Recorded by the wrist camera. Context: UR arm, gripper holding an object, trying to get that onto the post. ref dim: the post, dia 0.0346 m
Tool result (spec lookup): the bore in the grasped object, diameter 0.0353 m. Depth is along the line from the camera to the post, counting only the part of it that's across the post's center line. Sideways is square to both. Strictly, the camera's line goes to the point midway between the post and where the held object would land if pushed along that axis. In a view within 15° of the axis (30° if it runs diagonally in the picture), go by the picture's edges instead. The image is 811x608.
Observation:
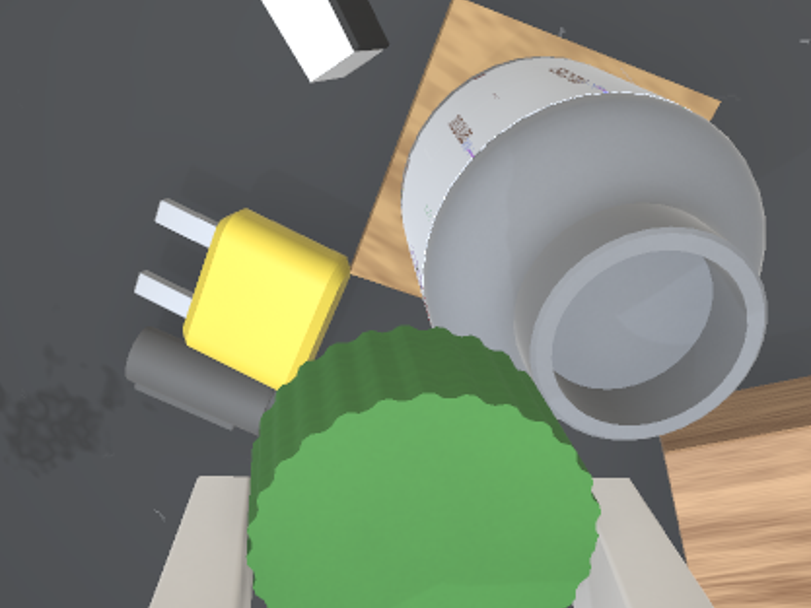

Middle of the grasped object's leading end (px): (402, 467)
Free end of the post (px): (648, 343)
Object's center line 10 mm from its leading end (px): (413, 510)
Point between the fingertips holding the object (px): (408, 508)
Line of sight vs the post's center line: 31°
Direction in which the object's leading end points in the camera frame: [-0.02, -0.51, 0.86]
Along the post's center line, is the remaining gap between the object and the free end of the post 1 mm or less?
No
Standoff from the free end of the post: 23.9 mm
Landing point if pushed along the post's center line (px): (390, 384)
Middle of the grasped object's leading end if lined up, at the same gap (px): (711, 421)
